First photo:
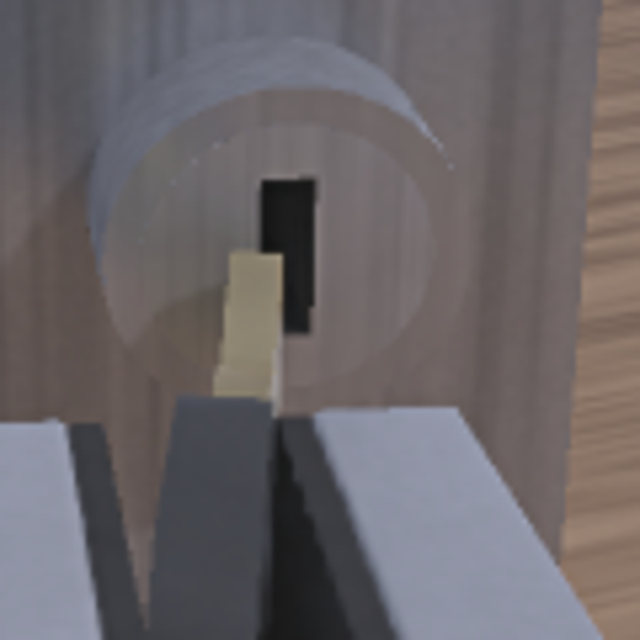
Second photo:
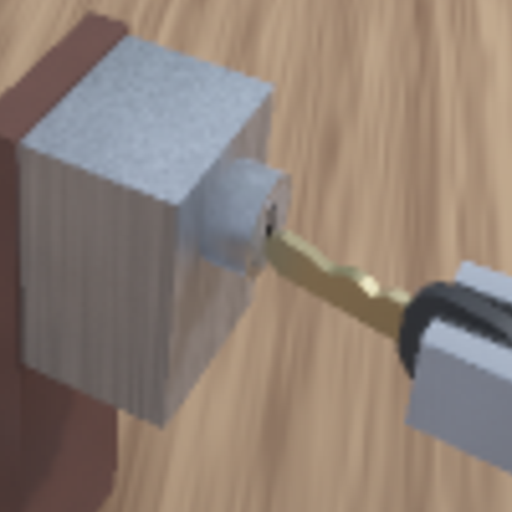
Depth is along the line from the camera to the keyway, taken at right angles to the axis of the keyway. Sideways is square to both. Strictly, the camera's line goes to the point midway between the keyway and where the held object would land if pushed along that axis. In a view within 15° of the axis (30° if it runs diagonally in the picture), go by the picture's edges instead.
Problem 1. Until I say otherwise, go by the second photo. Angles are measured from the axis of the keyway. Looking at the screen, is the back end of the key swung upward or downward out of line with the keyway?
downward
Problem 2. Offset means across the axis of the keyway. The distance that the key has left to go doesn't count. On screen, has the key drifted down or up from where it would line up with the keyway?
Down
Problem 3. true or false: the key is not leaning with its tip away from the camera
false
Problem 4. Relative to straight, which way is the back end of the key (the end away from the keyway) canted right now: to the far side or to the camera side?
Camera side
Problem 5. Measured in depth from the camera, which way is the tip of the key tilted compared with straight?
Away from the camera
